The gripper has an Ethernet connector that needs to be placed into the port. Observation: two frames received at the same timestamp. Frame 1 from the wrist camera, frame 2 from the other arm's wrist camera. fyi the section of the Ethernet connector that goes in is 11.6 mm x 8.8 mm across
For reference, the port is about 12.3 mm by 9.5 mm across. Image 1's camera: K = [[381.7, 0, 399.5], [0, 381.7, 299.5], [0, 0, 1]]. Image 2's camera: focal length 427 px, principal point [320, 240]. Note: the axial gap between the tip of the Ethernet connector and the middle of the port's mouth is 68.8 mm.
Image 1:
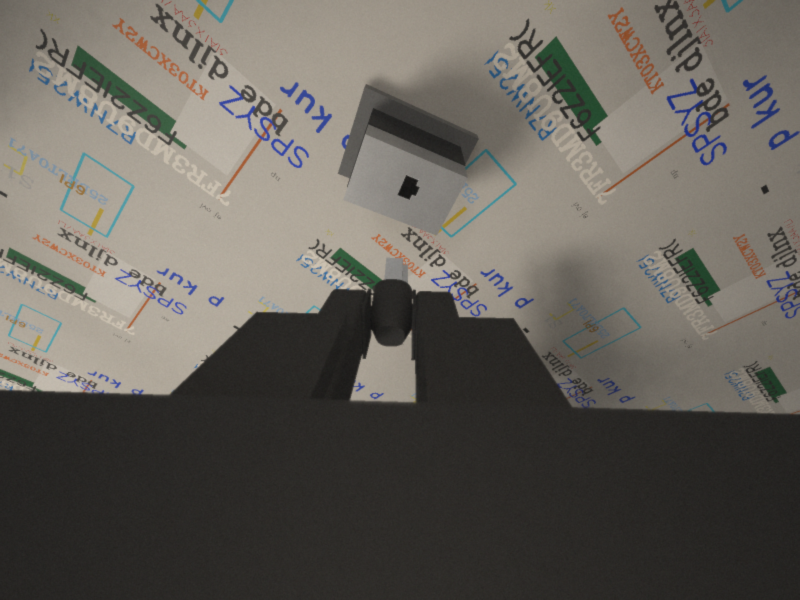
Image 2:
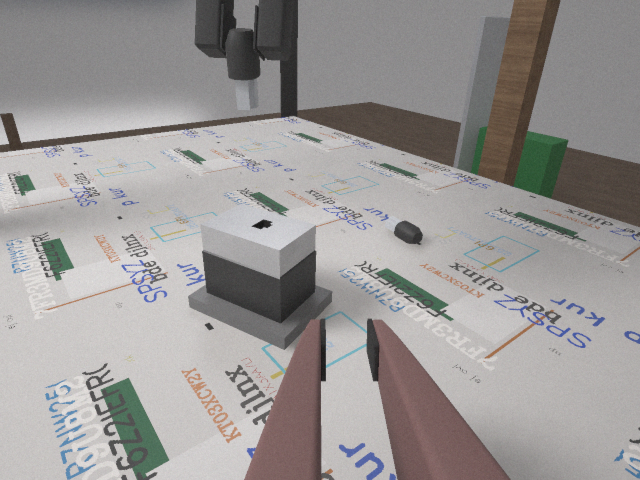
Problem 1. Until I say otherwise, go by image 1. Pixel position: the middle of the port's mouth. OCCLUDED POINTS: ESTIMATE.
[407, 187]
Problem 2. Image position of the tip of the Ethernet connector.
[394, 268]
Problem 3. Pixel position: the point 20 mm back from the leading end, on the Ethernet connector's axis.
[392, 303]
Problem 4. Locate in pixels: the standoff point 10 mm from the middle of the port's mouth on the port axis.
[407, 195]
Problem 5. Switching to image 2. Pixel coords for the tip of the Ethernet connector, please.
[247, 107]
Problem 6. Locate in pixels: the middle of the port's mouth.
[262, 224]
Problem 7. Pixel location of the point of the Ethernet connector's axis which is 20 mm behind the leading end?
[243, 66]
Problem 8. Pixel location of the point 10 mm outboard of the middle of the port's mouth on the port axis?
[261, 208]
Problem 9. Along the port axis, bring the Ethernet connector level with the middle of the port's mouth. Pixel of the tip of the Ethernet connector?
[252, 227]
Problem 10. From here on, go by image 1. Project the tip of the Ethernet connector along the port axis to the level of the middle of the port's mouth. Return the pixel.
[399, 196]
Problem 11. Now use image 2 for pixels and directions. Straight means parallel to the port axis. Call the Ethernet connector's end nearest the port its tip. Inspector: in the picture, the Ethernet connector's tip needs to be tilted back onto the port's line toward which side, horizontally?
Left
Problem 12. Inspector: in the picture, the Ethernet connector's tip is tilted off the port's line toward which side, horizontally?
Right
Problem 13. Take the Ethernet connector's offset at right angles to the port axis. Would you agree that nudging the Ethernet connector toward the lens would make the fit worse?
Yes
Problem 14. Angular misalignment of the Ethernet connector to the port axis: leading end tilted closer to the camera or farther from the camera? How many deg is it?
5 degrees farther
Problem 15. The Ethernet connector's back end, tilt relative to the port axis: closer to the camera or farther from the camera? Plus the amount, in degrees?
5 degrees closer
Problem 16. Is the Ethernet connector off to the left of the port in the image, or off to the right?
It's off to the left.
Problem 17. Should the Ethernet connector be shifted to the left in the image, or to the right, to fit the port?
It should be shifted to the right.
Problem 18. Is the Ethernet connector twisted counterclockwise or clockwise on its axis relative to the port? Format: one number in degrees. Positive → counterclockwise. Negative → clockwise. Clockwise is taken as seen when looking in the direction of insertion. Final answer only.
22
